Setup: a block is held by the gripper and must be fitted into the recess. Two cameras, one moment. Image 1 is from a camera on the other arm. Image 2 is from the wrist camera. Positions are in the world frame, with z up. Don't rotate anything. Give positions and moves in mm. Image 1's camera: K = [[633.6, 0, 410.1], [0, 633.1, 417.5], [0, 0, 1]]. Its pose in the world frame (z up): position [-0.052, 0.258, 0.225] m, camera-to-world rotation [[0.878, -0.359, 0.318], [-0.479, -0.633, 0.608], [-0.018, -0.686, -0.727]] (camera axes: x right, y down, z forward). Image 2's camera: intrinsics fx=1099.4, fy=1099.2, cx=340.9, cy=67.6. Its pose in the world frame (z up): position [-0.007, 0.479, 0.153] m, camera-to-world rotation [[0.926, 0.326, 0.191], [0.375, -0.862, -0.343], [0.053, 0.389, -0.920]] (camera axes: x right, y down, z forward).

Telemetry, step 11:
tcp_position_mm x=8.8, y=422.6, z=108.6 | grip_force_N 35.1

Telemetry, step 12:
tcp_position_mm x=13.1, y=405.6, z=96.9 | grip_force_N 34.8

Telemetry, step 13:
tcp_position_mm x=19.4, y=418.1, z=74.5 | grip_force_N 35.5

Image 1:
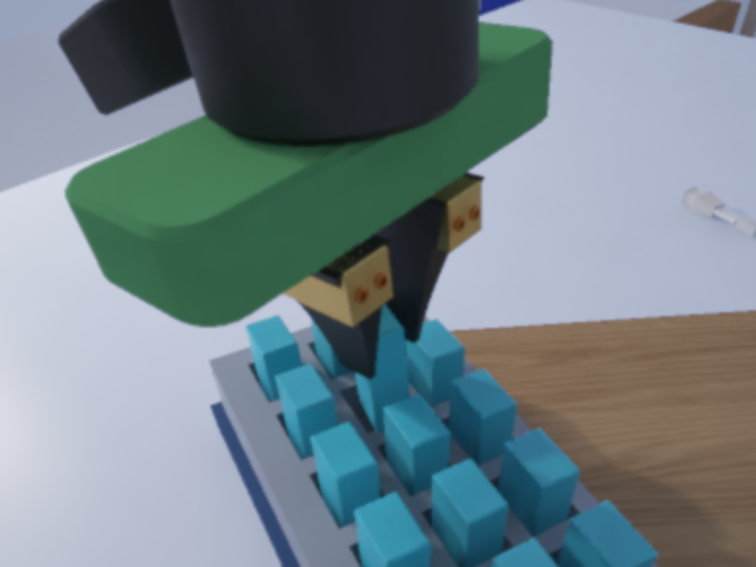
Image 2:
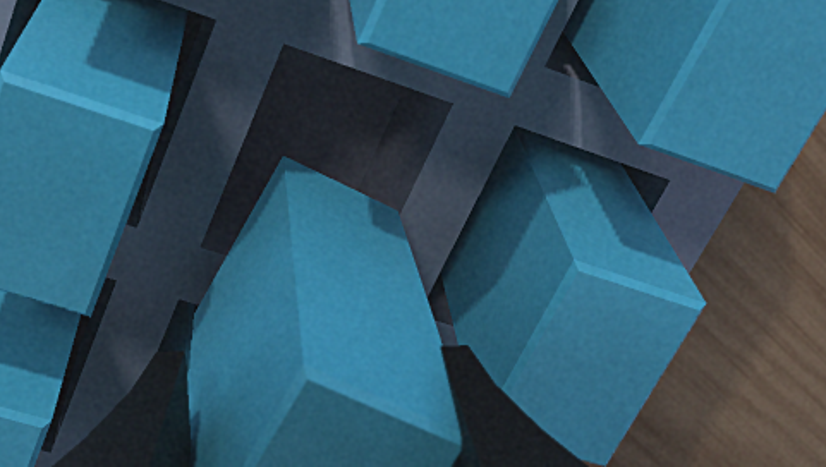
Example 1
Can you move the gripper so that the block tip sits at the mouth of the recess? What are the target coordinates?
x=19.2, y=427.8, z=71.5
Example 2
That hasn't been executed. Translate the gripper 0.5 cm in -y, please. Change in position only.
x=0.0, y=-5.0, z=0.0
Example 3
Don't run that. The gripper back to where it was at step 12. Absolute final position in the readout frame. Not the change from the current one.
x=13.1, y=405.6, z=96.9
